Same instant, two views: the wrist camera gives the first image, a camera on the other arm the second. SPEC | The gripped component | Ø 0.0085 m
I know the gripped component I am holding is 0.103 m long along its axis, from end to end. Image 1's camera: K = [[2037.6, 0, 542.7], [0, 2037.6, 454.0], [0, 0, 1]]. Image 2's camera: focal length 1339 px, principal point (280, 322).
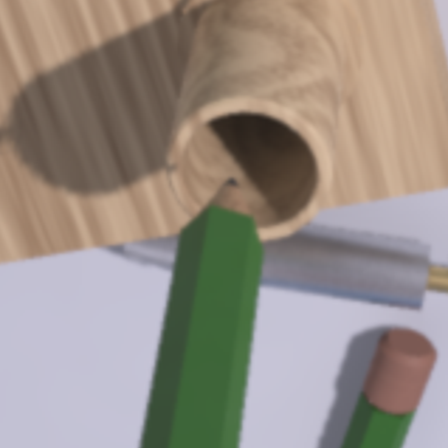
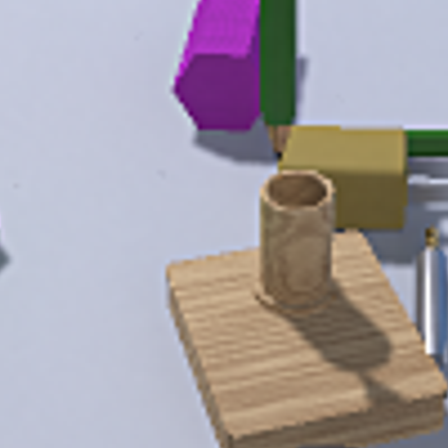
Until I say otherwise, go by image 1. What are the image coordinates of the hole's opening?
(249, 172)
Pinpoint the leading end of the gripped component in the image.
(231, 181)
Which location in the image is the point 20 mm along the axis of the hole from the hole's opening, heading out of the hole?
(231, 275)
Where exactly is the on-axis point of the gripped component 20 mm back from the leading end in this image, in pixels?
(215, 287)
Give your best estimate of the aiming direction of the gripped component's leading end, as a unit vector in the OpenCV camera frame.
[-0.04, -0.61, 0.79]
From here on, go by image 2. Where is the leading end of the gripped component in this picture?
(279, 159)
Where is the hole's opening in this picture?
(297, 190)
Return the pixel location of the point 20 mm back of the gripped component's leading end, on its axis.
(278, 85)
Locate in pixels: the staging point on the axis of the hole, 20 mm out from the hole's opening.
(298, 118)
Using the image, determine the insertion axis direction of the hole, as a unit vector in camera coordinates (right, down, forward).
[-0.01, 0.75, 0.66]
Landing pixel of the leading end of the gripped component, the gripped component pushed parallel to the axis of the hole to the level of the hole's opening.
(278, 192)
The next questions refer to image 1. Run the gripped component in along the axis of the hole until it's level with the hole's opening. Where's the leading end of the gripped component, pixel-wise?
(240, 135)
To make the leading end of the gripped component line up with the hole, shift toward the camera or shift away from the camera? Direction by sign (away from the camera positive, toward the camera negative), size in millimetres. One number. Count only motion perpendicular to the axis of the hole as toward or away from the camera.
4.3
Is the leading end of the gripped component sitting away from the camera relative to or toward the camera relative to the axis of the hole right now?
toward
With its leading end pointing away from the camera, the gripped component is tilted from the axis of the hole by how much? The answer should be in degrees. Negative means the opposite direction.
1
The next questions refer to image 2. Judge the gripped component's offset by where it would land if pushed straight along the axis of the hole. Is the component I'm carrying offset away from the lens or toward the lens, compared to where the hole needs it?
It's offset toward the lens.
